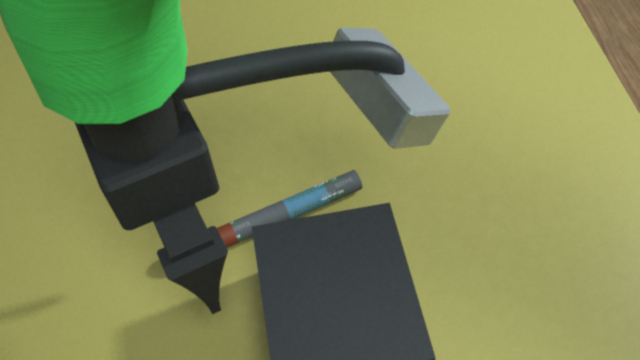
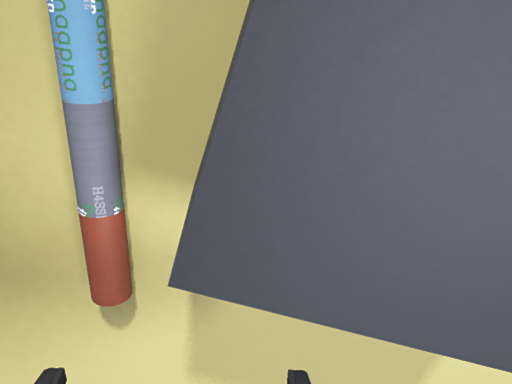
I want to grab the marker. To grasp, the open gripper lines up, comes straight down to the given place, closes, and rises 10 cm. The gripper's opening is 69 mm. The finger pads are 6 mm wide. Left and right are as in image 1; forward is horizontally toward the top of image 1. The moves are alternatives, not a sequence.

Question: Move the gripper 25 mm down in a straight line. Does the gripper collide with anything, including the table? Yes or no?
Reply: No

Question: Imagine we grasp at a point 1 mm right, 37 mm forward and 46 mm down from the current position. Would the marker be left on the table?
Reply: No.

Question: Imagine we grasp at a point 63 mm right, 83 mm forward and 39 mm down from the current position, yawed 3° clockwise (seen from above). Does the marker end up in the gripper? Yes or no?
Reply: No
